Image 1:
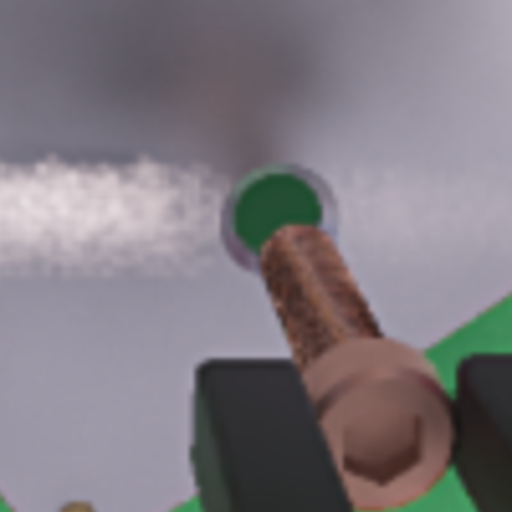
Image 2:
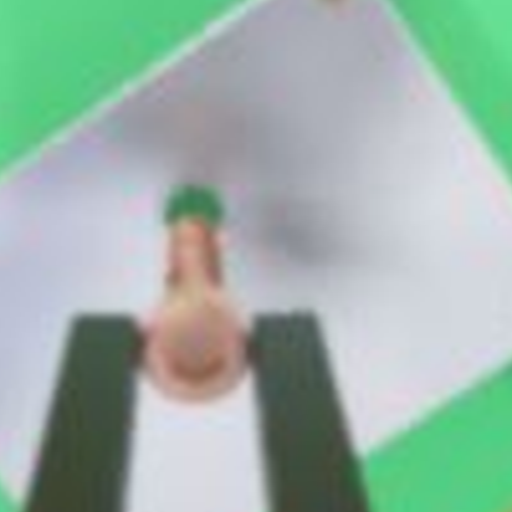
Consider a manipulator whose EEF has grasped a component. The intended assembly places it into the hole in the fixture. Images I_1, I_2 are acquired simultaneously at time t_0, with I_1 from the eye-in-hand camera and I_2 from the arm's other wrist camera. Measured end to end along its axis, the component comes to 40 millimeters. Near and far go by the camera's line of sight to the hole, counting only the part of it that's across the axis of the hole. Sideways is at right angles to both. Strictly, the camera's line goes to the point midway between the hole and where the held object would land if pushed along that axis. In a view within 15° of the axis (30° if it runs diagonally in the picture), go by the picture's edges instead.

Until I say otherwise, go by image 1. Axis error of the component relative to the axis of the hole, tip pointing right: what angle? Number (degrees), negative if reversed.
0
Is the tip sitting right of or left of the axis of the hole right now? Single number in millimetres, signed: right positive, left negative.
0
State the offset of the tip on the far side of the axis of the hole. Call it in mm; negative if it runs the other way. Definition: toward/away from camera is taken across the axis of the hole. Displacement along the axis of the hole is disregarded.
0
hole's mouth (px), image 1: [280, 221]
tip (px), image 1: [298, 261]
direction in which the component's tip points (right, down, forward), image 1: [0.00, -0.27, 0.96]
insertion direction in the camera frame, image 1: [0.00, -0.27, 0.96]
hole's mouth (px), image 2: [194, 218]
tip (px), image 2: [194, 242]
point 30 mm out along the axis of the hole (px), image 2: [194, 288]
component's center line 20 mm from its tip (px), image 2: [194, 293]
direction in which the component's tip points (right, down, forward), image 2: [-0.01, -0.20, 0.98]
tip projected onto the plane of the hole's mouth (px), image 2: [194, 218]
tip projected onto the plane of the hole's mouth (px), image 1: [280, 221]
